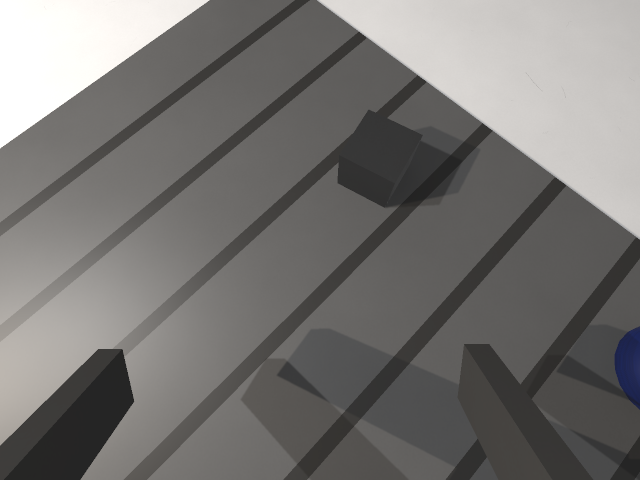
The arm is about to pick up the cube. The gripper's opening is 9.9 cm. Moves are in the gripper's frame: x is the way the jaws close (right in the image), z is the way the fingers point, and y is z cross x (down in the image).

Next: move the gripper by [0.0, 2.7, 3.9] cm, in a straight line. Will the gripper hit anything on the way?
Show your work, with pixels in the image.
Path of the gripper's tip: [293, 373] to [303, 365]
Height above the table: 4.3 cm to -0.4 cm
After 3.9 cm, a finger hits the table at [424, 384].
Answer: Yes.

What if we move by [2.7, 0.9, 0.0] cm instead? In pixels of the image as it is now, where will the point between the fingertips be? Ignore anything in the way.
[383, 397]

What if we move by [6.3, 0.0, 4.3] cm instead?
[453, 300]

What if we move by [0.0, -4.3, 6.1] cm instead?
[300, 193]
